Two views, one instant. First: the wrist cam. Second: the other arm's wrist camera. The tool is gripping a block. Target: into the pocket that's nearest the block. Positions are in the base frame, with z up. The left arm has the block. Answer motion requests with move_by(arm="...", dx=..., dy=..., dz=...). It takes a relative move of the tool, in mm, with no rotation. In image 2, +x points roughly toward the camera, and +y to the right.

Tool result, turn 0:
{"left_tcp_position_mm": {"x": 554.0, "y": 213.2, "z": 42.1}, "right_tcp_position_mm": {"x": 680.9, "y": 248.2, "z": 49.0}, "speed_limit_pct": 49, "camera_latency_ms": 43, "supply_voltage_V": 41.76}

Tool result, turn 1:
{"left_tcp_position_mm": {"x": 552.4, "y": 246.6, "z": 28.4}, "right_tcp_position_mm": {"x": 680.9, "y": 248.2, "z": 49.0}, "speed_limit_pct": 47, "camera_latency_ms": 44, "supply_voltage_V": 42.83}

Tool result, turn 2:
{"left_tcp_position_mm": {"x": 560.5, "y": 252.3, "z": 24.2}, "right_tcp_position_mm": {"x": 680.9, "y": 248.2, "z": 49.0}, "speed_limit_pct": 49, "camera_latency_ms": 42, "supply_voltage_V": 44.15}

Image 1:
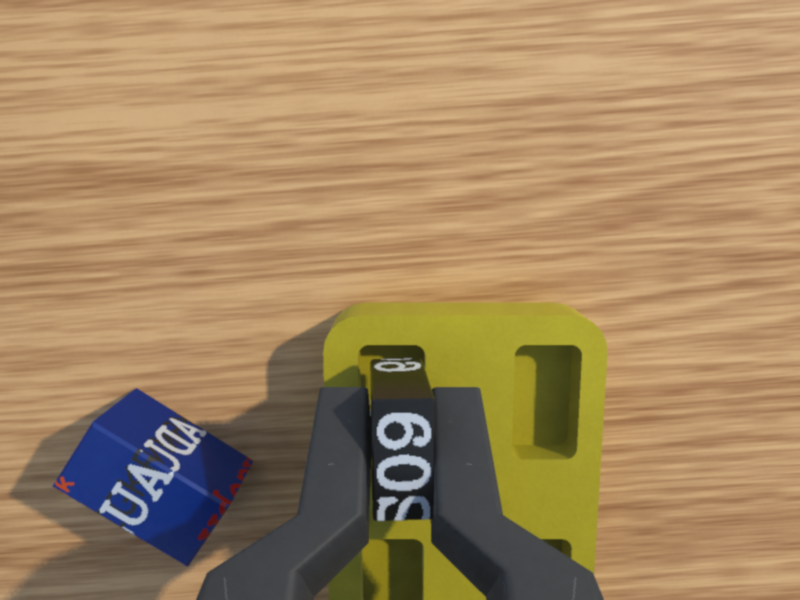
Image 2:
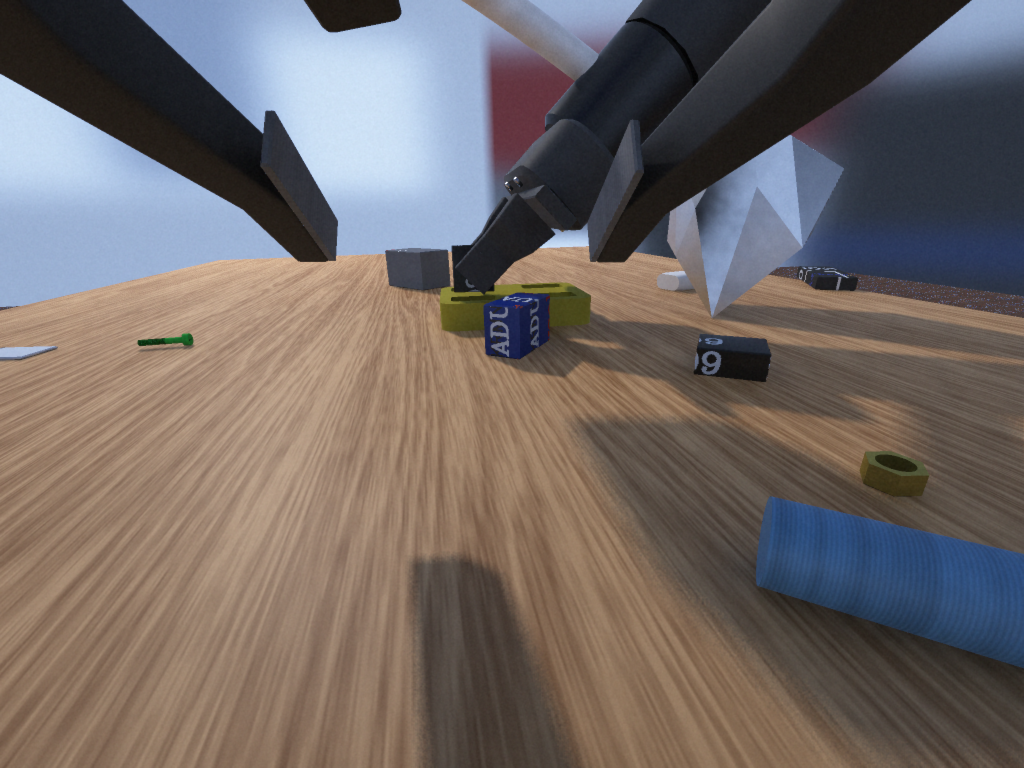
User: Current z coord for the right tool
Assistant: 49.0
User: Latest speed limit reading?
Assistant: 49%
